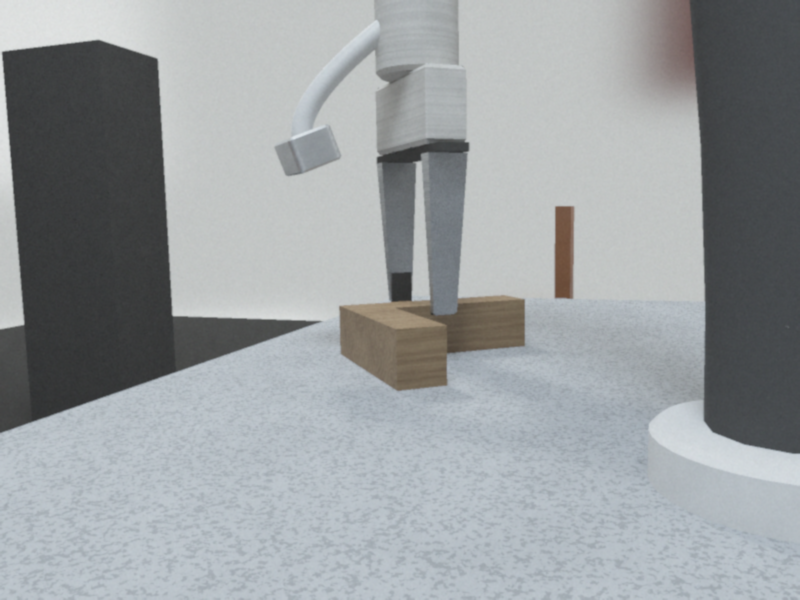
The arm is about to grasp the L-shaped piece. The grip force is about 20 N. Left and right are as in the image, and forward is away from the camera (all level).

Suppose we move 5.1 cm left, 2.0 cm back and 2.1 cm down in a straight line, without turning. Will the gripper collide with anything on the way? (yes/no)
yes
